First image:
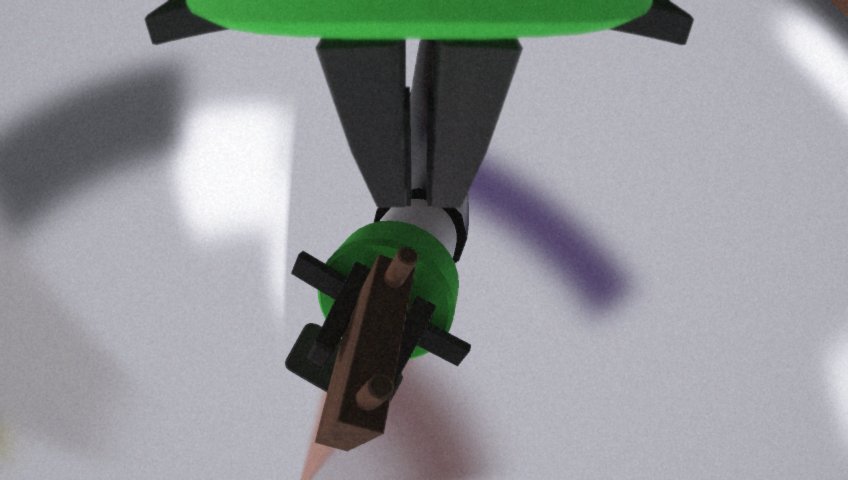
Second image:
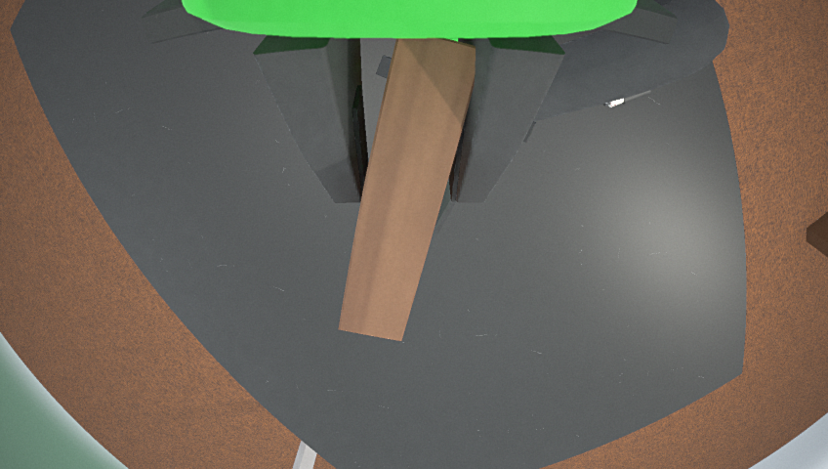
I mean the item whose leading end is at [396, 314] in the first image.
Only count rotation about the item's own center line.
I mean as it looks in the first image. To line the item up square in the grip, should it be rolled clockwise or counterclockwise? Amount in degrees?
13 deg clockwise

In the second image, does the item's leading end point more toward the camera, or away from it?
away
